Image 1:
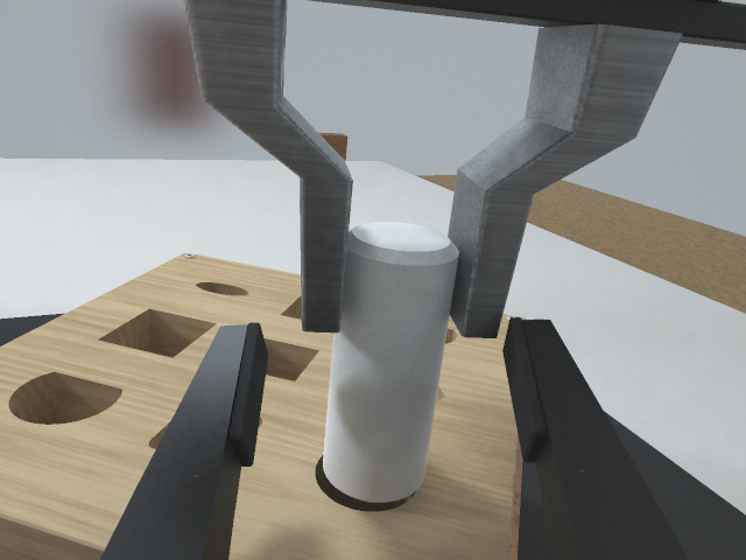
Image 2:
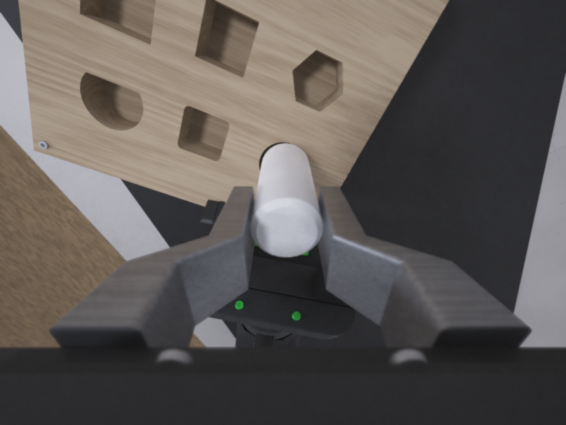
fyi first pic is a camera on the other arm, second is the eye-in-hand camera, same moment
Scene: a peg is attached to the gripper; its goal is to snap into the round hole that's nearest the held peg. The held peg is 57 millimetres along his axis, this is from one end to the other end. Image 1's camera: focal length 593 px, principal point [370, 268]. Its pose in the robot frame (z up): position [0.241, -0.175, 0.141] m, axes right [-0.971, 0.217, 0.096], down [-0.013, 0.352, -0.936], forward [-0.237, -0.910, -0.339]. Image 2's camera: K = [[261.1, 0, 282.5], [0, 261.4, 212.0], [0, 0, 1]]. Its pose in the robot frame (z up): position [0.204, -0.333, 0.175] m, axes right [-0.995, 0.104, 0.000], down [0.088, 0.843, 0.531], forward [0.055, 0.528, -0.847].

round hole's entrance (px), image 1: [367, 473]
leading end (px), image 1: [373, 472]
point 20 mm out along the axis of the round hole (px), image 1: [375, 398]
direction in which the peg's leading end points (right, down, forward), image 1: [-0.10, 0.94, 0.34]
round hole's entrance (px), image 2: [282, 165]
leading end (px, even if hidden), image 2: [285, 165]
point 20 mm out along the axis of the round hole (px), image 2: [282, 182]
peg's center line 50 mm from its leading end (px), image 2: [286, 220]
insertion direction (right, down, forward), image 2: [0.00, -0.53, 0.85]
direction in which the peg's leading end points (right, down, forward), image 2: [0.00, -0.53, 0.85]
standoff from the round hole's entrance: 0.1 mm
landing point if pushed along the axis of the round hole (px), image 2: [285, 165]
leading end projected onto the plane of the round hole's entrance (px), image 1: [373, 473]

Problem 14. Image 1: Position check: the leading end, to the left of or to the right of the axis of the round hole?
right

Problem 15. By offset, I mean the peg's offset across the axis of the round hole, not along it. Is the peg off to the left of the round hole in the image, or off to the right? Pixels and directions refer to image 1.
It's off to the right.

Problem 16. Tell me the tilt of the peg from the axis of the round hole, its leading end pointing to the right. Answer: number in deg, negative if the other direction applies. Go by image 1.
0
